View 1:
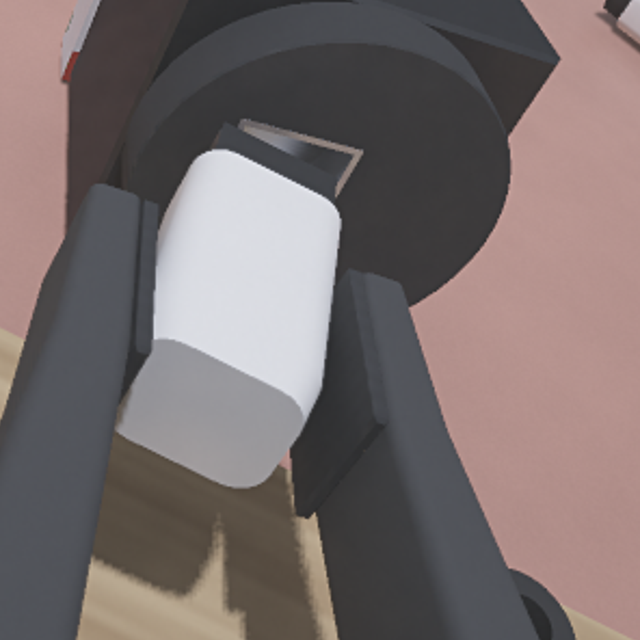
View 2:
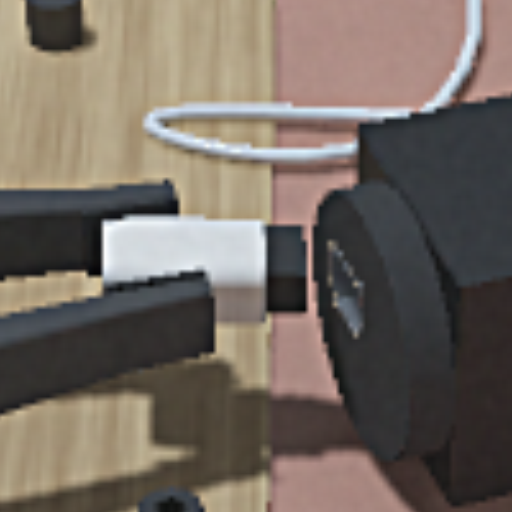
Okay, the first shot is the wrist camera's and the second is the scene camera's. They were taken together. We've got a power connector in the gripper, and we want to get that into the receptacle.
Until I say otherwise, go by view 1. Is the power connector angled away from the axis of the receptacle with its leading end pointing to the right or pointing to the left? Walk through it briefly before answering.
Leading end at [261, 183]
30 mm back along its center line: [229, 307]
If it were straight, that would be at [293, 332]
The difference has a component of 55.5 px to the left
At about 7.57 px/mm, that's 55.5 / 7.57 = 7.3 mm
Its tail end leans asin(7.3 / 30) = 14° that way, so its leading end points to the right
Answer: Right
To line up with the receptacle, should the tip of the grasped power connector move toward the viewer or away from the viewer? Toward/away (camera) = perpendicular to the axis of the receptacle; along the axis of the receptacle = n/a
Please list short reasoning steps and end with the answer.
View 1: leading end at [261, 183], receptacle at [282, 173]
View 2: leading end at [305, 273], receptacle at [345, 292]
Let g be the gap along the axis, d the offset away from view 1's camera, and s the offset to the right in view 1
s ≈ -3.7 mm
In view 1 it looks 0.7 mm out along the axis: 0.66 g + 0.75 d + 0.01 s = 0.7
In view 2 it looks 8.6 mm out along the axis: 0.96 g + 0.03 d - 0.29 s = 8.6
Solving: g = 8.0 mm, d = -6.1 mm
Answer: Away
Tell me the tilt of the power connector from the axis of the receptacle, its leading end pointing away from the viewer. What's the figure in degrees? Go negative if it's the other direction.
11
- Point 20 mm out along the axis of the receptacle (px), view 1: [303, 260]
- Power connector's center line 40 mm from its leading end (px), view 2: [142, 271]
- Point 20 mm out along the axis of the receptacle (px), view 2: [269, 308]
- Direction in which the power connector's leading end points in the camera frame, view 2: [0.99, -0.01, 0.10]
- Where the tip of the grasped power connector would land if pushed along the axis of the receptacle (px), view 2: [336, 266]
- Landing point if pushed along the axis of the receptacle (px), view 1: [254, 151]
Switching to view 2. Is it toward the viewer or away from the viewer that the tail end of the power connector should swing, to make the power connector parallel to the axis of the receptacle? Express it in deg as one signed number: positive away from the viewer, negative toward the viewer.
-13
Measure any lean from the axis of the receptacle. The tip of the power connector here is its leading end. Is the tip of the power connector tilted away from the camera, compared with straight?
No
